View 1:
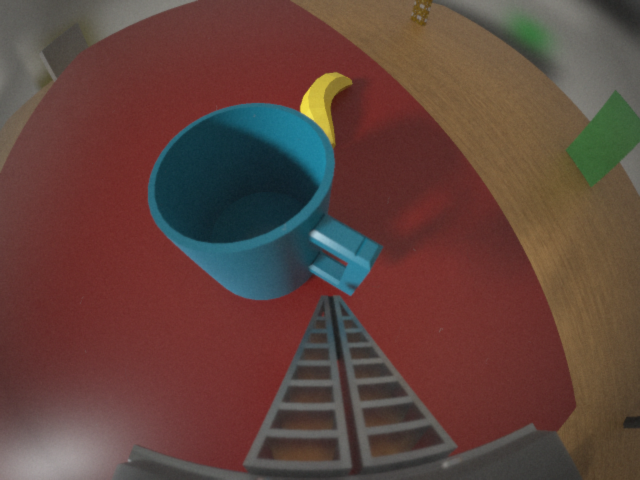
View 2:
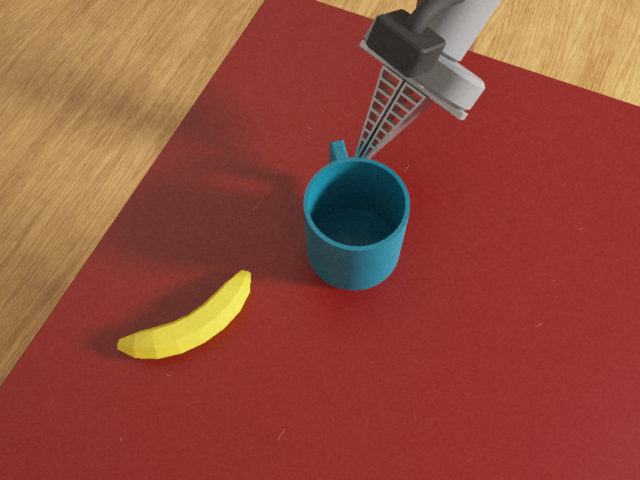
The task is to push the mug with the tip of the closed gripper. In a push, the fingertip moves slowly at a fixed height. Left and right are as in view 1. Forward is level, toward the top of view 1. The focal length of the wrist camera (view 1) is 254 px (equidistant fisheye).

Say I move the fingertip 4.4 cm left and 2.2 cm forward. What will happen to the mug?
It slides, and turns clockwise by about 25° (seen from above).

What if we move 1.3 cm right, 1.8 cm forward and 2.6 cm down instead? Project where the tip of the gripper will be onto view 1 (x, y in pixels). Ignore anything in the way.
[347, 279]
